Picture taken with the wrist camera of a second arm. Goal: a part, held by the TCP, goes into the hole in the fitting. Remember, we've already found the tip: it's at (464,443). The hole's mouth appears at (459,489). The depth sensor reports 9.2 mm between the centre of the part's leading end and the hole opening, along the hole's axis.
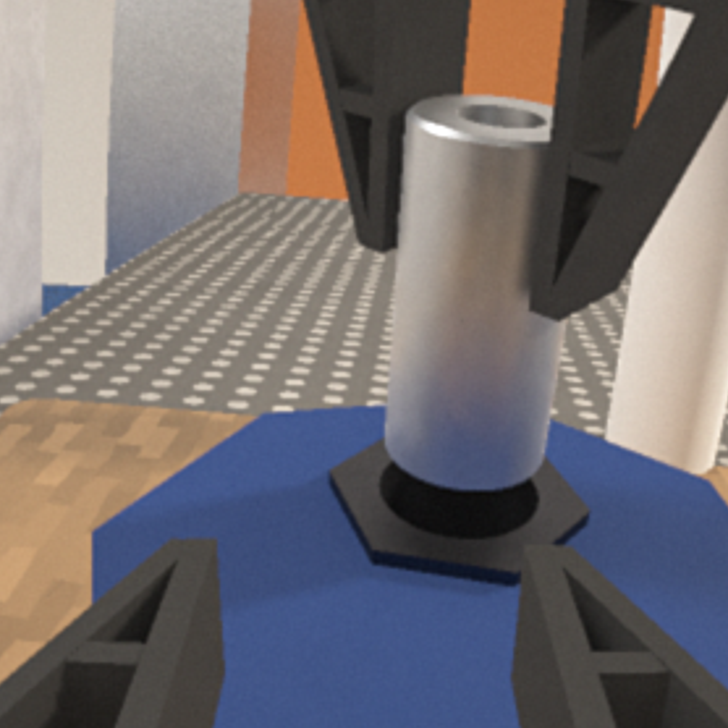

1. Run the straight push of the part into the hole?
Yes. It's lined up and straight, so push it straight in.
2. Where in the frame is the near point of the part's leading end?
(458,488)
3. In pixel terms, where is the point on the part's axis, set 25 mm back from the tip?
(481,303)
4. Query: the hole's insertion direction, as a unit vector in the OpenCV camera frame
[-0.04, 0.78, 0.63]
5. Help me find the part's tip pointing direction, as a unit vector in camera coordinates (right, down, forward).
[-0.04, 0.78, 0.63]
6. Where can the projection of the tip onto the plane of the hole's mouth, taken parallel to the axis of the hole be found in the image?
(458,489)
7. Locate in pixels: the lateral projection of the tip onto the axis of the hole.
(465,443)
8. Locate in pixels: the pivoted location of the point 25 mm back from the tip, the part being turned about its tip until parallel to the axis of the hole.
(481,303)
